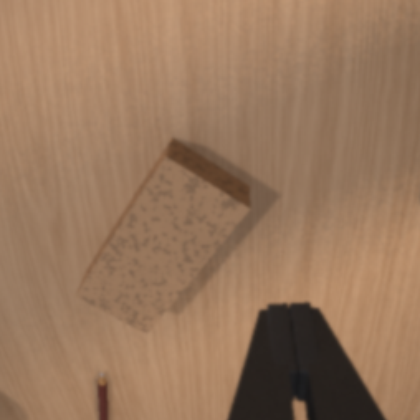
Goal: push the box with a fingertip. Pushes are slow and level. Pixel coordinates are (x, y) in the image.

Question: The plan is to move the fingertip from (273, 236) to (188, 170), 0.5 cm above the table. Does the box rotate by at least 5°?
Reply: Yes.
